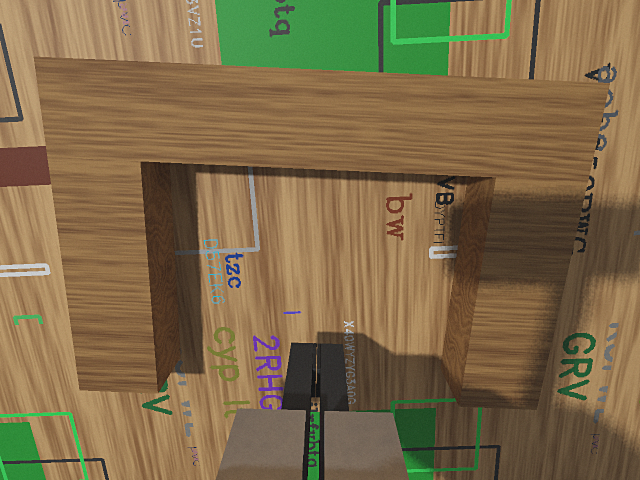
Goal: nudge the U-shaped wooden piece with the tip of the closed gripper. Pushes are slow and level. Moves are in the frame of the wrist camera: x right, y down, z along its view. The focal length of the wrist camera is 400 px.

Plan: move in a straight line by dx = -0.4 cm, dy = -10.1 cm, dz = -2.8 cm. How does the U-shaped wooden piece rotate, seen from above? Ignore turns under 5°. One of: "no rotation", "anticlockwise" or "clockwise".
no rotation
